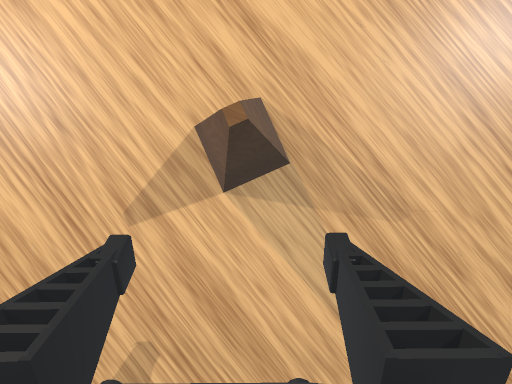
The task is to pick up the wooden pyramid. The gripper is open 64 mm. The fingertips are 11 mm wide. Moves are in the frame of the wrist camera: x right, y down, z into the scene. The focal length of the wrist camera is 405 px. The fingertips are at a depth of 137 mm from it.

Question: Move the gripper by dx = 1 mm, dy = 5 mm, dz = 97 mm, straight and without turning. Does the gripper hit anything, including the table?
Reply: No

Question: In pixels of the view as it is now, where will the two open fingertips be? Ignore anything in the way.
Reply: (185, 234) and (296, 233)

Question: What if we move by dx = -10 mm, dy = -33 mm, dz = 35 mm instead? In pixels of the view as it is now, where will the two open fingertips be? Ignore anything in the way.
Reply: (134, 160) and (285, 159)

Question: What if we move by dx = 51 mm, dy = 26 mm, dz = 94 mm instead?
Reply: (273, 272) and (386, 271)

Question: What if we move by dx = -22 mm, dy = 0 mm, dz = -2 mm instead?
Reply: (65, 251) and (257, 249)

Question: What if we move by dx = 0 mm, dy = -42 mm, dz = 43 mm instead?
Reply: (163, 142) and (307, 141)

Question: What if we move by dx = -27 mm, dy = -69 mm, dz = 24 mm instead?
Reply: (83, 67) and (244, 65)

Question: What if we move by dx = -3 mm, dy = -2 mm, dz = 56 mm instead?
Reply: (164, 230) and (298, 229)

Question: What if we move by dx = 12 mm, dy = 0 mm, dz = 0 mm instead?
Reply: (170, 250) and (360, 248)

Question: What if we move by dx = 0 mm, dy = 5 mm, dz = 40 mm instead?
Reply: (161, 249) and (308, 248)
